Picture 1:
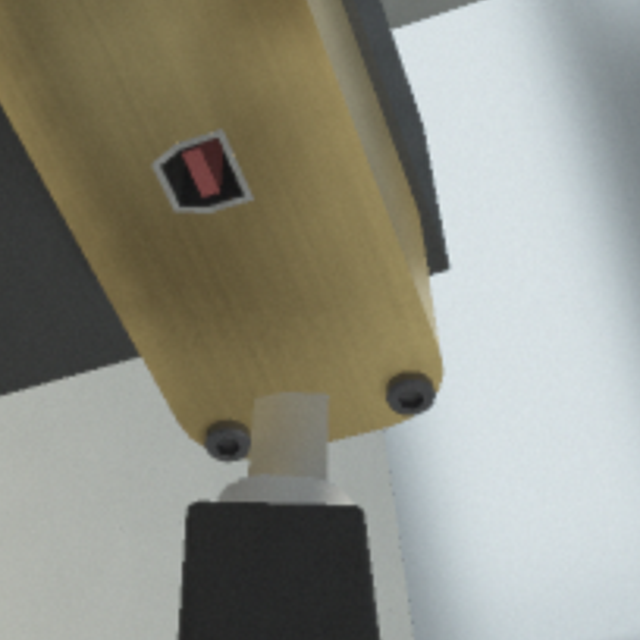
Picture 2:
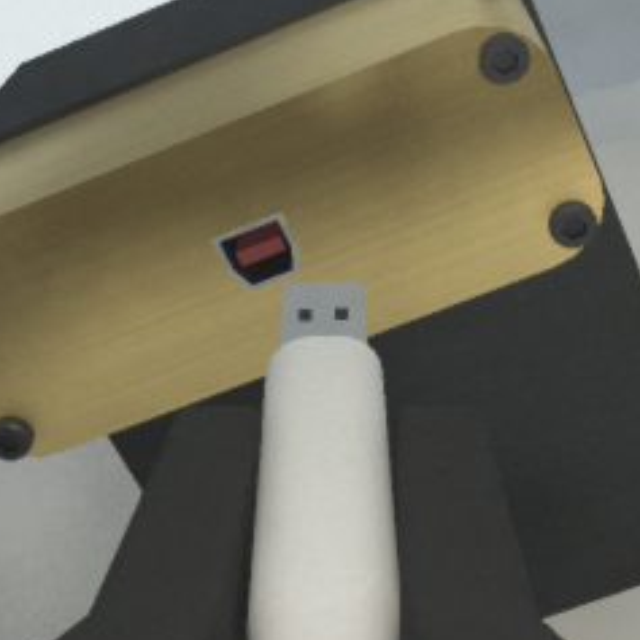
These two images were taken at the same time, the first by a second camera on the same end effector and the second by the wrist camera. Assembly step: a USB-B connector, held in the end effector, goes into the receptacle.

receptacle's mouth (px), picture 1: (200,176)
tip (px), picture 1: (289,419)
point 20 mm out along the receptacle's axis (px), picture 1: (188,279)
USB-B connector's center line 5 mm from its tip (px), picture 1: (287,456)
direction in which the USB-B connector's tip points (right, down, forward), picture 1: [0.06, -0.59, 0.81]
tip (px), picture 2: (324,311)
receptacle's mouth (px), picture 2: (260,254)
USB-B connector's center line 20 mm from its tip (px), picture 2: (324,451)
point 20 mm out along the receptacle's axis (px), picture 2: (244,345)
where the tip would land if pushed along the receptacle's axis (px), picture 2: (331,179)
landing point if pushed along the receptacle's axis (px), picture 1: (289,248)
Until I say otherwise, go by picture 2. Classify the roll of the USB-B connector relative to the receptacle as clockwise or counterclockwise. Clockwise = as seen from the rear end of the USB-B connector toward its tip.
clockwise
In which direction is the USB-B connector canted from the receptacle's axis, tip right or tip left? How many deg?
2 degrees left
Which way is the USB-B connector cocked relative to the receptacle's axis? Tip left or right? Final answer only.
left
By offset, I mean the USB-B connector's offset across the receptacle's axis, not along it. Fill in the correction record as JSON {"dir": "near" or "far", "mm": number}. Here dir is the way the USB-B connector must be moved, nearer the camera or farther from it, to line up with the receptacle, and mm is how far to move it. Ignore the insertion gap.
{"dir": "far", "mm": 12.1}
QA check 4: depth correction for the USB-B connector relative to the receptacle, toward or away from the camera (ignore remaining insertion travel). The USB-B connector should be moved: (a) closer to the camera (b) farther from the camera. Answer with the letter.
b
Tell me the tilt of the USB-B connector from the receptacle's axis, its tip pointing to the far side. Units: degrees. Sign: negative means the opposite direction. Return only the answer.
-2
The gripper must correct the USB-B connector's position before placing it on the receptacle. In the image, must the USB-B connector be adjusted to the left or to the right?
To the left
